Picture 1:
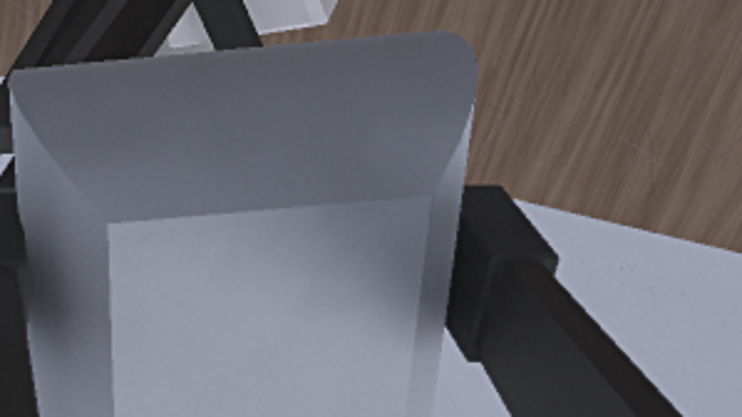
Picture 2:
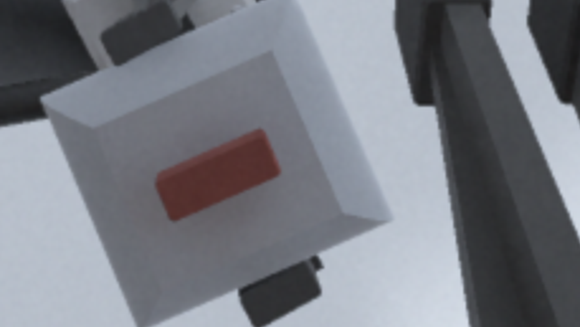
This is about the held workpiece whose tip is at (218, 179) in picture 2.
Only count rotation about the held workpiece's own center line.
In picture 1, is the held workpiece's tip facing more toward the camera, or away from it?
Away

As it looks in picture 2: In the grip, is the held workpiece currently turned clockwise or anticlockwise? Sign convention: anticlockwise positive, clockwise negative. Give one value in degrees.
-5
